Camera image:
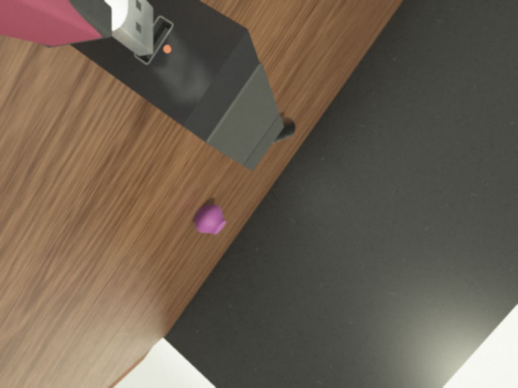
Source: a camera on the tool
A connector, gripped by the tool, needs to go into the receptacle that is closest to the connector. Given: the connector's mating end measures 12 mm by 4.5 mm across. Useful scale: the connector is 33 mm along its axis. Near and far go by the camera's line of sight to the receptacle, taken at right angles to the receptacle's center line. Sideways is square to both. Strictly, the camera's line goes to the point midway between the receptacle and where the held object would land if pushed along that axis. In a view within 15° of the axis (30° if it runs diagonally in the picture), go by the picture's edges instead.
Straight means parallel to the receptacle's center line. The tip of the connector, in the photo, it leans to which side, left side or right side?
right

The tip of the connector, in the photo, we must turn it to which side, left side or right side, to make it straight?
left

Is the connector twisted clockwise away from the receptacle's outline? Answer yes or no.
No
